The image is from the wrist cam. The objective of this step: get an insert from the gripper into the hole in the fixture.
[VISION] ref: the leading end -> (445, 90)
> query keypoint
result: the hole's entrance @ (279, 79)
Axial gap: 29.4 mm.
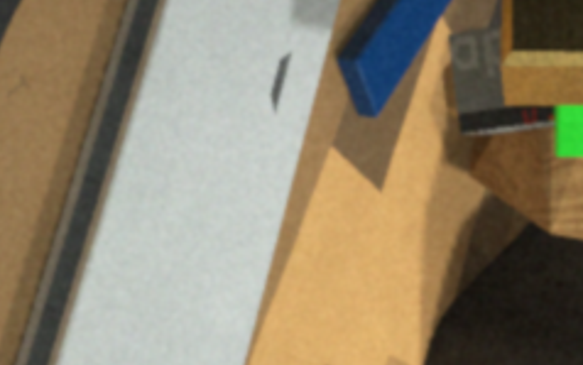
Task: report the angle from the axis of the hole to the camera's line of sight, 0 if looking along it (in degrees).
55
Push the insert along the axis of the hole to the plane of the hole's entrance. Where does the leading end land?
(302, 76)
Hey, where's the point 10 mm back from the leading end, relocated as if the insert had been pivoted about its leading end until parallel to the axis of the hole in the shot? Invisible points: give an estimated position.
(497, 96)
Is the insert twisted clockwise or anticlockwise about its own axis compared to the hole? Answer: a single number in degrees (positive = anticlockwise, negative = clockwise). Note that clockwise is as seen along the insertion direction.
+19
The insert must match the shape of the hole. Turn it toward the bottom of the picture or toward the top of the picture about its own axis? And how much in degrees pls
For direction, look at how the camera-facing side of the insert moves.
19° up
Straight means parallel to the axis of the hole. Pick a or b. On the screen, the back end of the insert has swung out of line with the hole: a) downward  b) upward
b
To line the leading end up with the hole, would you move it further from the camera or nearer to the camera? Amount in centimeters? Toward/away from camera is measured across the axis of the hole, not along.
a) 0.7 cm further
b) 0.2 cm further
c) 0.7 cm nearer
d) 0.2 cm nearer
c
